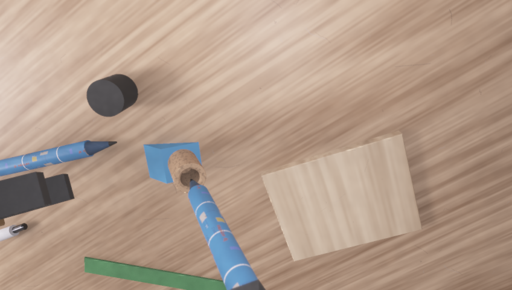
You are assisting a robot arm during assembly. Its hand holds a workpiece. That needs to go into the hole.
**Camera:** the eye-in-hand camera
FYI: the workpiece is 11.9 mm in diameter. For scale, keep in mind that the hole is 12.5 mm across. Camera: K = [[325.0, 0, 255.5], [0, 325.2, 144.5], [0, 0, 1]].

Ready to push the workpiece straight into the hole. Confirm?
Yes. It's lined up and straight, so guide it straight in.

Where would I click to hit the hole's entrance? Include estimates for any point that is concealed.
(190, 178)

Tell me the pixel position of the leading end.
(191, 179)

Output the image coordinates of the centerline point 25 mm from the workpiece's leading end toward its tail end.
(199, 197)

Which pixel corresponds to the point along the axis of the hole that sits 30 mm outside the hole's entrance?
(201, 200)

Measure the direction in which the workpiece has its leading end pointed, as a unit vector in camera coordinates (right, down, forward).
[-0.37, -0.31, 0.87]

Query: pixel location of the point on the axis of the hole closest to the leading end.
(190, 179)

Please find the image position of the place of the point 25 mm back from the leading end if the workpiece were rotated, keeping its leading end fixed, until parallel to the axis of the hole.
(199, 197)

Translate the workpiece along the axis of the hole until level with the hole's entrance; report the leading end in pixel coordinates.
(190, 178)
